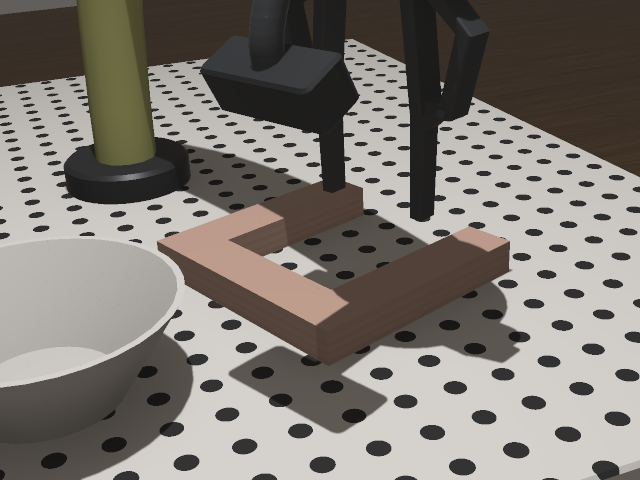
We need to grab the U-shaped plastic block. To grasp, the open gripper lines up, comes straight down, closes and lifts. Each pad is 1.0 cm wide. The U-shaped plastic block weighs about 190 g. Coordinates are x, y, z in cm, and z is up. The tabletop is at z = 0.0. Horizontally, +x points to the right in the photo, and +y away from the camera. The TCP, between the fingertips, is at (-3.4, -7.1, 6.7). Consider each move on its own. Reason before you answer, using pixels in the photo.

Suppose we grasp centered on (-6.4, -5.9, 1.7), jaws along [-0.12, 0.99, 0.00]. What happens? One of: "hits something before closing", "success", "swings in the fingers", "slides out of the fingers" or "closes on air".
Open fingertips: (314, 262) and (325, 305)
Their height above the table: 1.7 cm
Way in: a finger hits the U-shaped plastic block at (316, 303).
Answer: hits something before closing

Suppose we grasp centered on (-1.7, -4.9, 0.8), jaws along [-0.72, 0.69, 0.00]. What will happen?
Open fingertips: (373, 273) and (445, 300)
Their height above the table: 0.8 cm
Way in: clear.
The fingers overlap it by 1.2 cm from their tips.
Width at the pads: 3.0 cm
Once gripped, the pads press on it head-on.
Weight: about 190 g
Center of mass: (313, 263), 6.2 cm horizontally from the middle of where it's gripped
The pads can hold that.
Answer: It's held firmly, and lifts cleanly.

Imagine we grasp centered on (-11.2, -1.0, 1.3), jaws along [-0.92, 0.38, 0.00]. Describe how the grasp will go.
Open fingertips: (199, 247) and (276, 259)
Their height above the table: 1.3 cm
Way in: a finger hits the U-shaped plastic block at (202, 235).
Answer: A finger hits the U-shaped plastic block on the way in.
